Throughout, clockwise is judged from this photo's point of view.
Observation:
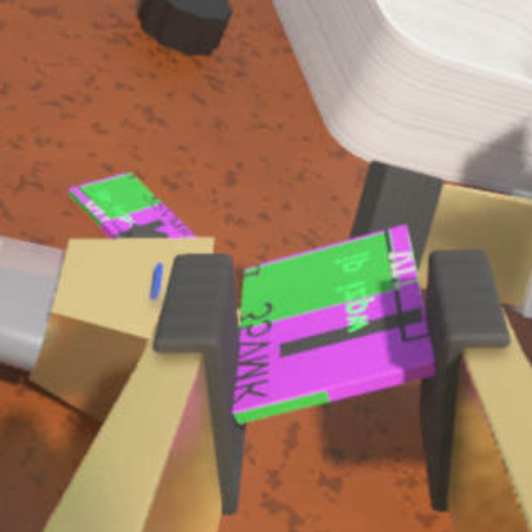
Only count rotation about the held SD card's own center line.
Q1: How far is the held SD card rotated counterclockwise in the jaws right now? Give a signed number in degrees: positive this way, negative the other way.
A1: 16
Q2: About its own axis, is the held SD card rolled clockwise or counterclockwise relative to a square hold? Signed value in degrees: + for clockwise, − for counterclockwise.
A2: -16
